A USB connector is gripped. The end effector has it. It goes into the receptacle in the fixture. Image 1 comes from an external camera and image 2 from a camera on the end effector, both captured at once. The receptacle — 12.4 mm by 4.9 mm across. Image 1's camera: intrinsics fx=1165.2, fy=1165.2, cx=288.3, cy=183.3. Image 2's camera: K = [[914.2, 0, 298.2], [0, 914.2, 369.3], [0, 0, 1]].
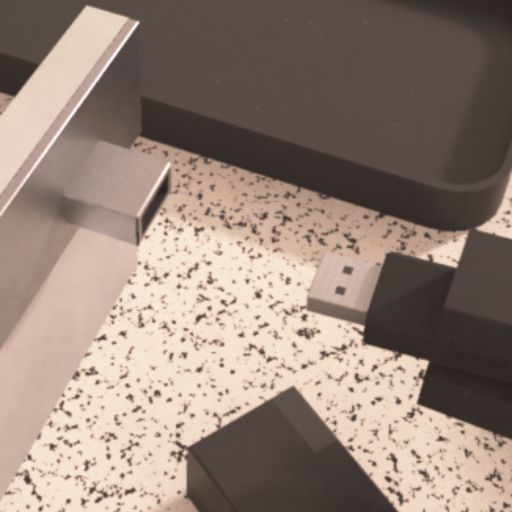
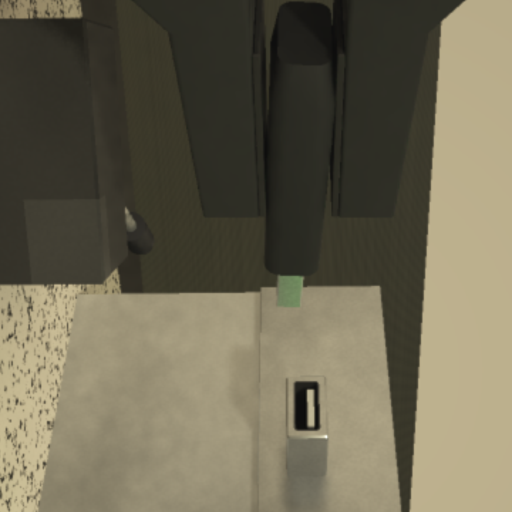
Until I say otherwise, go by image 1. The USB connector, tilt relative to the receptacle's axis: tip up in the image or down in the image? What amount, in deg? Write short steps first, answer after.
Tip at (314,280)
20 mm back along its center line: (416,306)
If it were straight, that would be at (414,312)
The difference has a component of 6.3 px up in the image
At about 5.31 px/mm, that's 6.3 / 5.31 = 1.2 mm
Its tail end leans asin(1.2 / 20) = 3° that way, so its tip points down in the image
Answer: down, 3 degrees

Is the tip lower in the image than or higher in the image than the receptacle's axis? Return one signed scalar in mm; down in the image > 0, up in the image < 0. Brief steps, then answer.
Tip at (314,280), receptacle at (155,204)
Gap along the axis ≈ 34.7 mm
Pushed straight in, it lands at (148,227)
Its miss has a component of 23.8 px down in the image
Scale that way ≈ 5.08 px/mm
Offset = 23.8 / 5.08 = 4.7 mm
Answer: 4.7

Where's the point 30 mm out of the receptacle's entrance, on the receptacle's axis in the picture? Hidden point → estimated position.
(298,249)

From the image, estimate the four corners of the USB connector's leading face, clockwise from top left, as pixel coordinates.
(324,250), (322,265), (305,311), (306,296)

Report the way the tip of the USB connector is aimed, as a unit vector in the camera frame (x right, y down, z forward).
[-0.95, -0.23, 0.19]

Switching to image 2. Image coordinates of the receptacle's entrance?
(306,405)

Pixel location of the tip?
(288,283)

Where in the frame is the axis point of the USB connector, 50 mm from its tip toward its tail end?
(303,50)

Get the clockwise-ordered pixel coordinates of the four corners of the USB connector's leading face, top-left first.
(277,258), (301,259), (301,308), (276,307)

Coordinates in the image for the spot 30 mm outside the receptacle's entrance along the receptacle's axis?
(307,312)

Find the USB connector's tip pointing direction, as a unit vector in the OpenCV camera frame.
[-0.05, 0.59, 0.81]

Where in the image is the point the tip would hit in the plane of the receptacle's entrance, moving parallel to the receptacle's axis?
(290,393)
